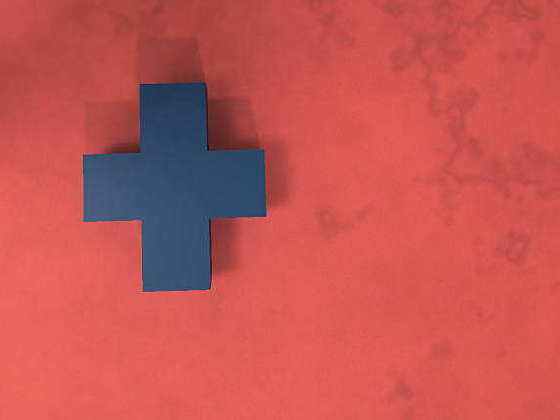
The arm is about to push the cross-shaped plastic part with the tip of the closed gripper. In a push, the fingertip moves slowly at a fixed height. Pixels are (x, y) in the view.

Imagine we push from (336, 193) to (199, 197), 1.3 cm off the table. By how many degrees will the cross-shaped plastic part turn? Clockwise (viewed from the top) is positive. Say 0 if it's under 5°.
14
